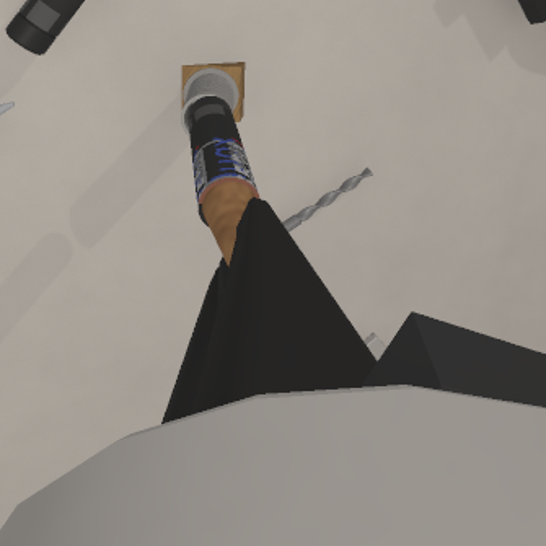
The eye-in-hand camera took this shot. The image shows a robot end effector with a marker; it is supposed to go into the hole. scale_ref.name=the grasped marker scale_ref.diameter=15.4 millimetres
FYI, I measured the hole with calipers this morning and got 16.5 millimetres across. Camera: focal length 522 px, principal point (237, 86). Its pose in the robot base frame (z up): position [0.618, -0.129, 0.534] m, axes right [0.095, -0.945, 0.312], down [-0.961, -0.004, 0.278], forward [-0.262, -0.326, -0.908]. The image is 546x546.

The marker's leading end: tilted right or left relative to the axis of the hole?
Left

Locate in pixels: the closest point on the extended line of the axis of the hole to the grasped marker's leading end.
(205, 125)

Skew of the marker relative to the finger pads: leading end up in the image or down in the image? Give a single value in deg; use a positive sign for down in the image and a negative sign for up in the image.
5.1

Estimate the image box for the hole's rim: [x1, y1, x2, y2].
[184, 98, 229, 140]

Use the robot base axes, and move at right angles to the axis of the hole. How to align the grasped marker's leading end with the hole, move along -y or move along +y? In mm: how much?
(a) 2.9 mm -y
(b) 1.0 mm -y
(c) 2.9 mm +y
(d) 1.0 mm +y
d

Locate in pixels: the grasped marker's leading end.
(209, 115)

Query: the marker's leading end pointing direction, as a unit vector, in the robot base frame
[0.06, -0.18, -0.98]

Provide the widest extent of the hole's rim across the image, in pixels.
46 px

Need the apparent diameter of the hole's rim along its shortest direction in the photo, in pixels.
42 px

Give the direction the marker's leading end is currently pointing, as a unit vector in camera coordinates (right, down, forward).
[-0.13, -0.33, 0.94]

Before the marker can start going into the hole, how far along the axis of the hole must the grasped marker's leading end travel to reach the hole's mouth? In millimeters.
5.9 mm

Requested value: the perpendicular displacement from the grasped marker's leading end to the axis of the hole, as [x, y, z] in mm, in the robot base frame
[-3.7, 1.0, -0.4]

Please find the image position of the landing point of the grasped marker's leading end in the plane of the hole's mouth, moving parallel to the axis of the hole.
(210, 110)

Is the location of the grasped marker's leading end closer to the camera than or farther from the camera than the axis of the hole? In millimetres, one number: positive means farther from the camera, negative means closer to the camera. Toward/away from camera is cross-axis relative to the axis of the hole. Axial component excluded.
-3.8

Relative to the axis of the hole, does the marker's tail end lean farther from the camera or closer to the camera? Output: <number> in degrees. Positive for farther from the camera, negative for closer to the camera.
1.4
